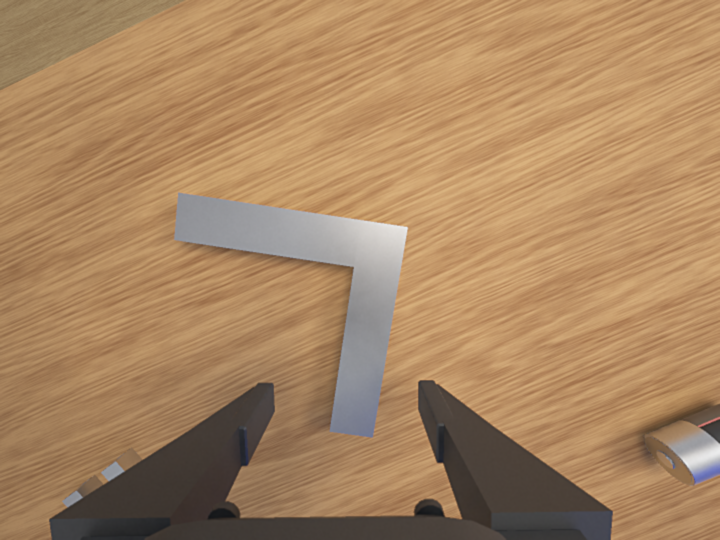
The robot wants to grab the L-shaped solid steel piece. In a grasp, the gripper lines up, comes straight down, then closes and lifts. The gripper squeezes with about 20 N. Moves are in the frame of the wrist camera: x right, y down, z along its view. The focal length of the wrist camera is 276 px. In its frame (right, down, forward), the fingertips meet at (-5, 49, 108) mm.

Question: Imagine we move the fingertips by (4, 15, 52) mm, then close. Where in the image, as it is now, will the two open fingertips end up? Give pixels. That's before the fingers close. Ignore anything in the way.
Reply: (310, 380) and (406, 379)

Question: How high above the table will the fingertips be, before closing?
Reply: 8 mm

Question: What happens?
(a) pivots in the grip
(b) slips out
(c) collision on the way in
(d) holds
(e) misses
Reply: a

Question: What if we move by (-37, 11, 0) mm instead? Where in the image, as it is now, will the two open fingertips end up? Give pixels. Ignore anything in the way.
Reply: (179, 426) and (322, 424)

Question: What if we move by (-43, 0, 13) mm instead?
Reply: (186, 383) and (313, 381)

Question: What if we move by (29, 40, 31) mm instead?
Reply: (351, 449) and (463, 447)

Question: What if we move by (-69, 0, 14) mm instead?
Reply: (126, 383) and (253, 381)

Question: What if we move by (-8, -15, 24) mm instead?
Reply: (272, 343) and (390, 341)

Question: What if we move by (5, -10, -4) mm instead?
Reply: (284, 374) and (432, 372)

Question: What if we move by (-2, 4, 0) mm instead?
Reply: (268, 406) and (412, 404)
